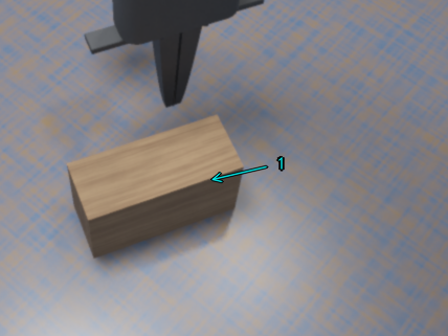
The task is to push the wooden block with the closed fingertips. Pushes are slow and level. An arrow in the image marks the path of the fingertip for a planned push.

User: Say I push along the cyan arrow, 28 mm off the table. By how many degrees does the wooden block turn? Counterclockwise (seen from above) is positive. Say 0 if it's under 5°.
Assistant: 0
